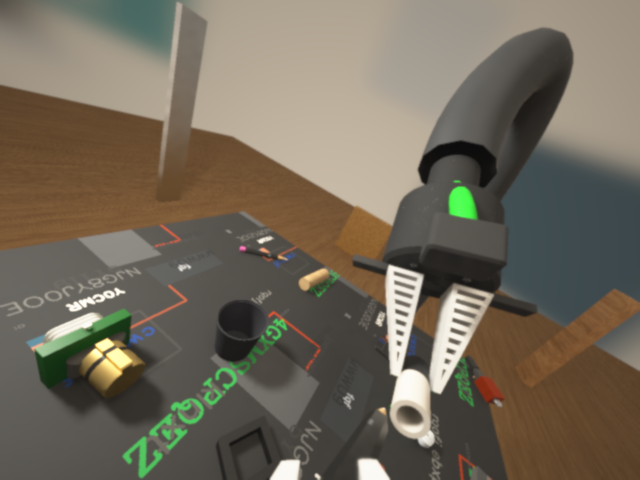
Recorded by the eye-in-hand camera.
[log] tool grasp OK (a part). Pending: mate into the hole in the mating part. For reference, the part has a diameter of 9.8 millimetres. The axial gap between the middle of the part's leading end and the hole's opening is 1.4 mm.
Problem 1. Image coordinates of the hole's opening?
[409, 418]
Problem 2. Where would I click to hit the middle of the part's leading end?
[384, 409]
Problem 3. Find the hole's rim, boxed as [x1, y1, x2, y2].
[395, 405, 424, 432]
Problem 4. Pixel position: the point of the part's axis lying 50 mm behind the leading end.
[363, 447]
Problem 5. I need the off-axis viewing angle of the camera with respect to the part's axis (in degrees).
15 deg
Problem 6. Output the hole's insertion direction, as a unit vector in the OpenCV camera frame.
[0.40, -0.02, 0.92]
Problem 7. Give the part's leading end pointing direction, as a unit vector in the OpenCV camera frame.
[0.35, 0.36, 0.86]
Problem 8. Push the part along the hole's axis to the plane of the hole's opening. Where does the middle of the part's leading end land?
[384, 407]
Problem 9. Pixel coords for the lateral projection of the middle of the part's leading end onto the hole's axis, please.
[409, 420]
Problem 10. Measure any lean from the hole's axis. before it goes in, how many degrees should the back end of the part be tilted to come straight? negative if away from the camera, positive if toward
-22°
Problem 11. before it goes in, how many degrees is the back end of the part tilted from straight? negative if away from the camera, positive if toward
+22°
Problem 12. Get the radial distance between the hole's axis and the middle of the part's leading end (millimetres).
12.3 mm
